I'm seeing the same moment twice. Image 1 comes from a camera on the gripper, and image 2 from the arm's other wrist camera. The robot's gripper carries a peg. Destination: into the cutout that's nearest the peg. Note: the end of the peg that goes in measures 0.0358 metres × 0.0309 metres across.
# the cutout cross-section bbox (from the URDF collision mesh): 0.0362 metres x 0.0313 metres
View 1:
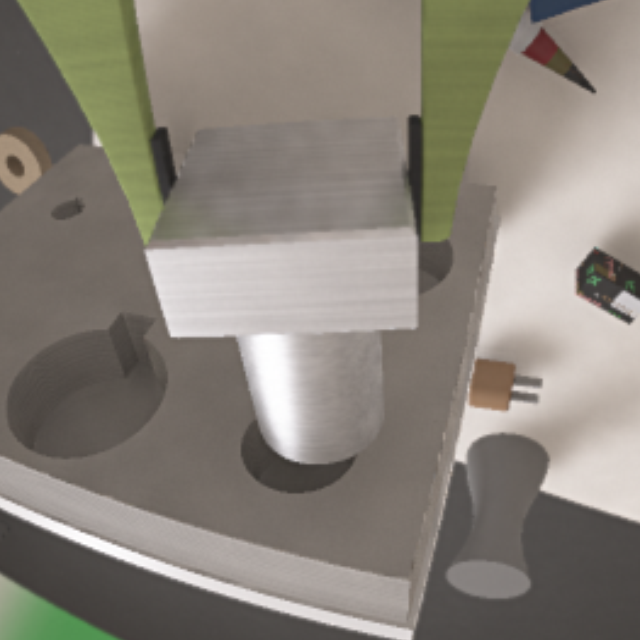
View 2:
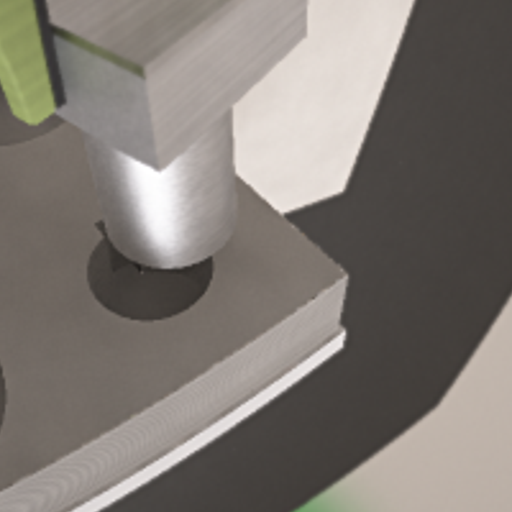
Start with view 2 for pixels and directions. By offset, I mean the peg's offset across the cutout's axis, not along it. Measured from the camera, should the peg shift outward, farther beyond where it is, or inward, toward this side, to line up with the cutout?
Inward
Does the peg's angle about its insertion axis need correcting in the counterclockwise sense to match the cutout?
No.
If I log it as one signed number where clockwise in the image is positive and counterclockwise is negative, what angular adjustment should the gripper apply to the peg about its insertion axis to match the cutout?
16°
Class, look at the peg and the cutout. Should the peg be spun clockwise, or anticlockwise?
clockwise
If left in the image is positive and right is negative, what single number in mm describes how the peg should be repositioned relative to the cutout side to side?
+6.8 mm
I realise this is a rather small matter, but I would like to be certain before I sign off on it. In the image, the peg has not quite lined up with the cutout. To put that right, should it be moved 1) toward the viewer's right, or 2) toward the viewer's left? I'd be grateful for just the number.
2
